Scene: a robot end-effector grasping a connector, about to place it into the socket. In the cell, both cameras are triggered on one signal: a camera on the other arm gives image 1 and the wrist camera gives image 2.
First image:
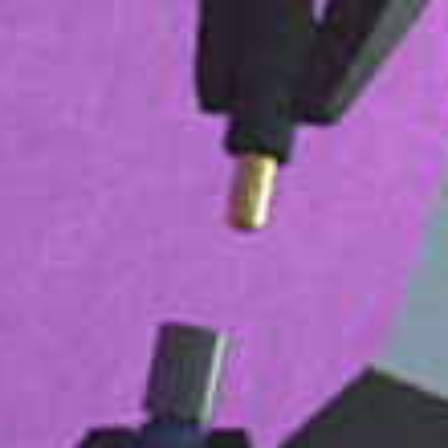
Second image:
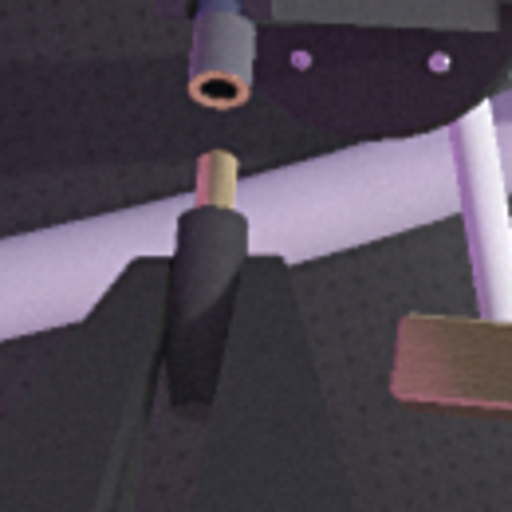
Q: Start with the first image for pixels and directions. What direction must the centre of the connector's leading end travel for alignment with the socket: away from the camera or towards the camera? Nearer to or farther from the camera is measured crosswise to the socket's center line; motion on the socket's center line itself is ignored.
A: Towards

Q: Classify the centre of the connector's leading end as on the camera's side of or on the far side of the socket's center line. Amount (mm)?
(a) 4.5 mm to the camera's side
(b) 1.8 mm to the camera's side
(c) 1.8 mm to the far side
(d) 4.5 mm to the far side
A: d

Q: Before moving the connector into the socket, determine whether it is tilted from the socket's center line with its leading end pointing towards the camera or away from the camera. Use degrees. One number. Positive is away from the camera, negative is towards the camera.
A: +2

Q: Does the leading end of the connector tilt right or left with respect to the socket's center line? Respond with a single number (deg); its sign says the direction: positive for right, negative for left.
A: 0

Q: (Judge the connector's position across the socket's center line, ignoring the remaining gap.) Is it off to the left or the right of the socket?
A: right
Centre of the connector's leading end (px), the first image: (241, 229)
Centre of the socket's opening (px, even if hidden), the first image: (194, 331)
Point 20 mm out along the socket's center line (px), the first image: (223, 191)
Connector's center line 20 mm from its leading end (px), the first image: (267, 96)
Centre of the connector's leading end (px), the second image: (218, 157)
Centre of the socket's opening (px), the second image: (219, 89)
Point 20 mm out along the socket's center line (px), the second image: (208, 197)
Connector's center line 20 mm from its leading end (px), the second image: (208, 279)
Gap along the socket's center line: 16.5 mm
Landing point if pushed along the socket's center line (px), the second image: (227, 68)
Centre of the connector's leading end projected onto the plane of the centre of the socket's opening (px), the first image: (218, 341)
